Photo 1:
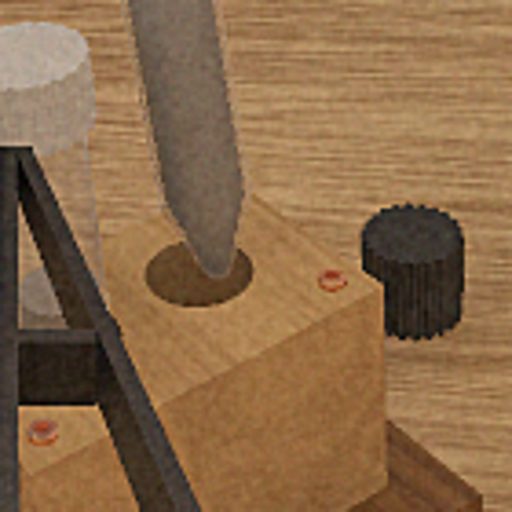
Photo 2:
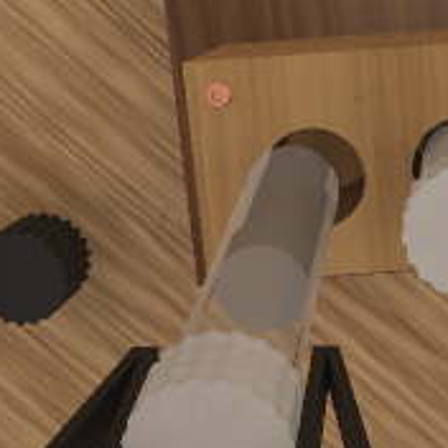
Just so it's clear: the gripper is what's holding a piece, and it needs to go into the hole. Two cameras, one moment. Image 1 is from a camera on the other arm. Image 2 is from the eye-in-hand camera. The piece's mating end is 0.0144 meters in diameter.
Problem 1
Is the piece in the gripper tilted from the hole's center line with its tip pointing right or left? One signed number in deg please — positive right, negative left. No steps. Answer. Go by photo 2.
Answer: 0
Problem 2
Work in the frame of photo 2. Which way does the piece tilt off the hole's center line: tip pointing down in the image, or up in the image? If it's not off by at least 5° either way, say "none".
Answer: up
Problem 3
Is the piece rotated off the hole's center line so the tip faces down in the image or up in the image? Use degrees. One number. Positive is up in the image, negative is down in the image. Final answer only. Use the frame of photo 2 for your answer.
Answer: 10
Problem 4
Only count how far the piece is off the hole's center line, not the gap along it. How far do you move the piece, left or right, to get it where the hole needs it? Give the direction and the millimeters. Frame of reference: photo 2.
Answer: 2 mm right
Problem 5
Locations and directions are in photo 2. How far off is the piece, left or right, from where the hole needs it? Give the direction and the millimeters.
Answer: 2 mm left
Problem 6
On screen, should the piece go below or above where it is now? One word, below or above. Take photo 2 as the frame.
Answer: below
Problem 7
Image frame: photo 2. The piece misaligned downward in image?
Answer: No
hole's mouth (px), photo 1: (198, 272)
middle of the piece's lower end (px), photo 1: (218, 274)
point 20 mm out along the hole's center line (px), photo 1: (189, 168)
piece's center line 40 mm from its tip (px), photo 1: (177, 40)
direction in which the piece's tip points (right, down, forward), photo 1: [0.20, 0.92, 0.35]
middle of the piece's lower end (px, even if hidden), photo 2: (301, 161)
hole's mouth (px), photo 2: (313, 179)
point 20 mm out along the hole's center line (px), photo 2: (301, 201)
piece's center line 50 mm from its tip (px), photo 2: (262, 287)
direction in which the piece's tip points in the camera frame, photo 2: [0.01, -0.41, 0.91]
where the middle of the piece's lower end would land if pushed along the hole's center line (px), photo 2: (302, 161)
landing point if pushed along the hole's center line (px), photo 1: (219, 277)
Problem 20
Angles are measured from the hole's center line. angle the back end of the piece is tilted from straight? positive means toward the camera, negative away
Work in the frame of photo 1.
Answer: -9°
